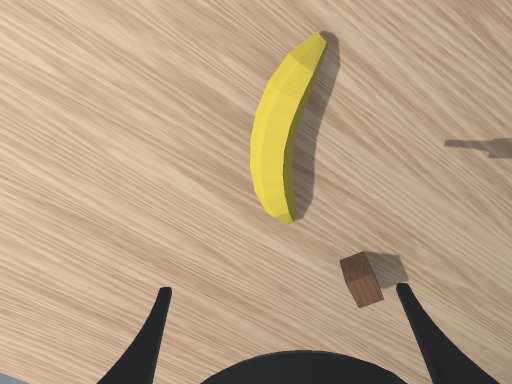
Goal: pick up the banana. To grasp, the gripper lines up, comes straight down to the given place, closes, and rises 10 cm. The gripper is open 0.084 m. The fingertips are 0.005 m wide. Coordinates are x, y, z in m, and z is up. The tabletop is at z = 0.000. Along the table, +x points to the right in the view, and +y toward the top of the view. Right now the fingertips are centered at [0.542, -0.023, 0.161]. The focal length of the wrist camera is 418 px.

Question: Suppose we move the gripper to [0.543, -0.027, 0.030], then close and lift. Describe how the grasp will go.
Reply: The fingers miss it, and close on air.
